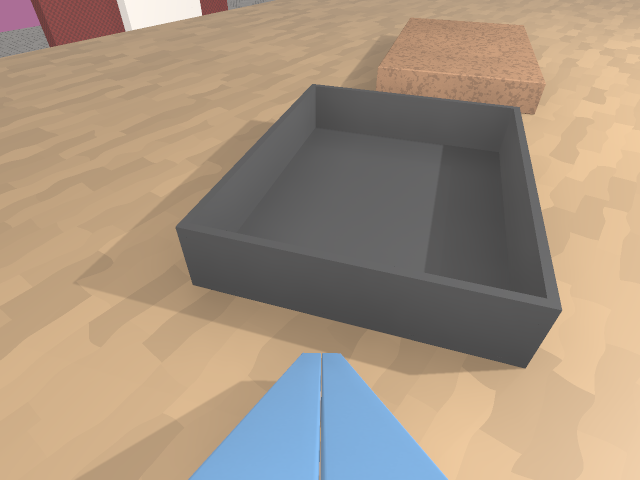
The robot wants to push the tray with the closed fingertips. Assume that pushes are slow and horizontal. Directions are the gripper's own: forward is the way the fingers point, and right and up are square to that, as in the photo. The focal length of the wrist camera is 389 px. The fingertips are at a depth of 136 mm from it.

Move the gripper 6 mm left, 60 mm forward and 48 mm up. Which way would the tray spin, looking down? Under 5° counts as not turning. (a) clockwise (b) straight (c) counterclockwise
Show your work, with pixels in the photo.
The push goes from (321, 377) to (310, 236).
In the photo, it goes mostly up.
The center of mass is at (383, 191).
The push's line passes left of the center of mass.
Pushing up, left of the center of mass, turns it clockwise.
Answer: a
